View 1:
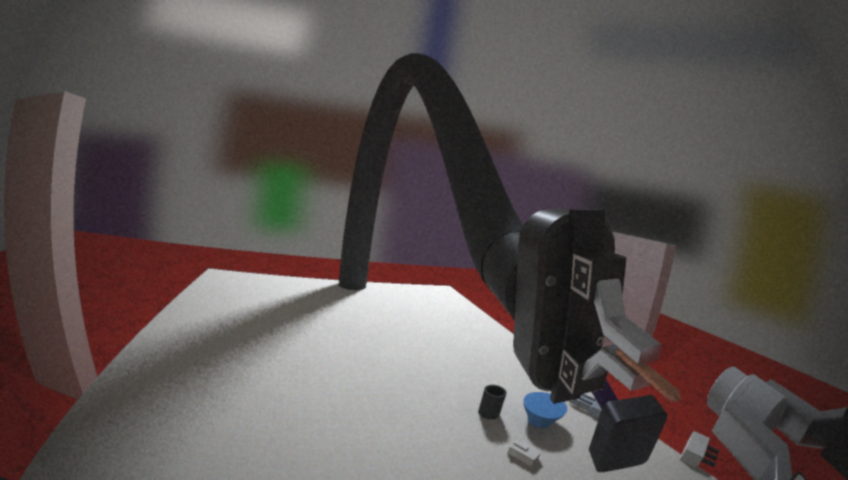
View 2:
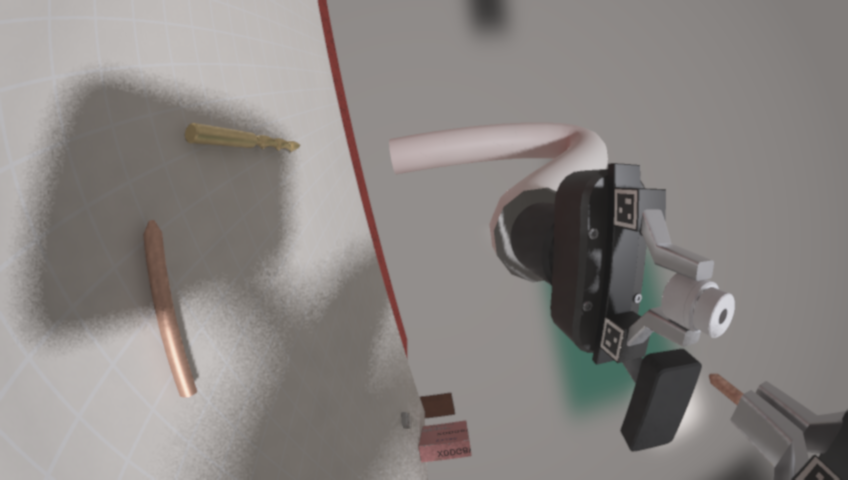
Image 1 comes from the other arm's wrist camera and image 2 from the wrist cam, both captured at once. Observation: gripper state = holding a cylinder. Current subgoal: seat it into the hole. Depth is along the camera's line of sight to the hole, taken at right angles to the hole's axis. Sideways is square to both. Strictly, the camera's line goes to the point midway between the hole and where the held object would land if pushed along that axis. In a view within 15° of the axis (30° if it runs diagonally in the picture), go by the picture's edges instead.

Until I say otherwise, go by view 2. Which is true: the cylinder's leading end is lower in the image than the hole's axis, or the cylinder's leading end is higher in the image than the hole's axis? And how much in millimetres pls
lower, 18.4 mm

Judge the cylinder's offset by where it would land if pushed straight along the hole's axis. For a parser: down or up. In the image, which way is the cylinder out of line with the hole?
down

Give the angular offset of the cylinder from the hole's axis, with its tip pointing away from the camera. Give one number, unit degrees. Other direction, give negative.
1

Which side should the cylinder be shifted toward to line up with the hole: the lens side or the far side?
the lens side

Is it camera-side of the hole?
No.

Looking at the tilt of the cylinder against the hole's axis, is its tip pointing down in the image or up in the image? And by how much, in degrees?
up, 2 degrees

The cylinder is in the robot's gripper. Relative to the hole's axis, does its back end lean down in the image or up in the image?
down
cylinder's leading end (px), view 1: (679, 399)
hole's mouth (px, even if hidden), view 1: (721, 386)
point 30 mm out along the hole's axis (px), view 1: (670, 347)
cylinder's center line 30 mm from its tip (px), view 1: (626, 355)
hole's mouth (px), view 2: (723, 316)
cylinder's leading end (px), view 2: (709, 375)
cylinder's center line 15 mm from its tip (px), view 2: (738, 397)
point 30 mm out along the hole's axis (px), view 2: (794, 353)
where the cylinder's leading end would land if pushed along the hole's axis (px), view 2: (706, 373)
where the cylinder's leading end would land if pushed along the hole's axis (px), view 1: (682, 402)

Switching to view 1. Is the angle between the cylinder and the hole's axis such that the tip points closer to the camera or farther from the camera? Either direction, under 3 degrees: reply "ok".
ok
